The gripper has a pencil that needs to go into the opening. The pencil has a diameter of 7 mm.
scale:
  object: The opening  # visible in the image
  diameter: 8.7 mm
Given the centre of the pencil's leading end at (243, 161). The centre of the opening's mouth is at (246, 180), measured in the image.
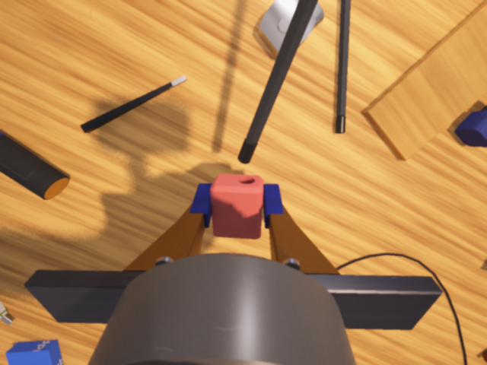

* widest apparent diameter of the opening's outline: 17 px
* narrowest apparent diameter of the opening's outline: 7 px
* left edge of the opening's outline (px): (238, 180)
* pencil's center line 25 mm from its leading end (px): (261, 117)
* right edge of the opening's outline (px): (255, 180)
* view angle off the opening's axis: 65°
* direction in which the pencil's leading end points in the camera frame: [-0.33, 0.75, 0.58]
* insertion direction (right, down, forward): [-0.01, 0.91, 0.42]

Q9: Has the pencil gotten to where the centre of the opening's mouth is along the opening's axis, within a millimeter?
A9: no
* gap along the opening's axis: 8.3 mm
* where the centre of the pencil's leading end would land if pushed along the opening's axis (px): (243, 176)
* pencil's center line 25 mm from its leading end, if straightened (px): (243, 111)
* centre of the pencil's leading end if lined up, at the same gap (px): (247, 165)

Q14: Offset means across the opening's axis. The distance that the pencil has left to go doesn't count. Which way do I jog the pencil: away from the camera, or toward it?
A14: toward

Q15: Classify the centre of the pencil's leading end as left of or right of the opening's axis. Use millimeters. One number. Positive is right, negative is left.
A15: -2.0

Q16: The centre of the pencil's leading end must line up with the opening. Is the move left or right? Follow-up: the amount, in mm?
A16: 2.0 mm right

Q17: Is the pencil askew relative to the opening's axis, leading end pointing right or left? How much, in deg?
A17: 19° left

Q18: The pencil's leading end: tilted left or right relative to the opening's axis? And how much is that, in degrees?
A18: 19° left

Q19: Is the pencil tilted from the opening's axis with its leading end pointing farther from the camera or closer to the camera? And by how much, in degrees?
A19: 12° farther
